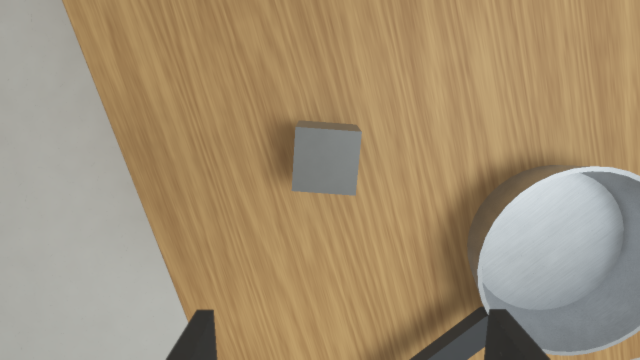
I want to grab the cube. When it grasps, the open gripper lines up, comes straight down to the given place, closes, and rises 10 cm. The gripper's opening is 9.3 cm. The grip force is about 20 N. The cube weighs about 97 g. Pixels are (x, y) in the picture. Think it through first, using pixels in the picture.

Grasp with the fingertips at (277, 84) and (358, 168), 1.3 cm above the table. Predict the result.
Way in: a finger hits the cube at (356, 183).
Answer: A finger hits the cube on the way in.
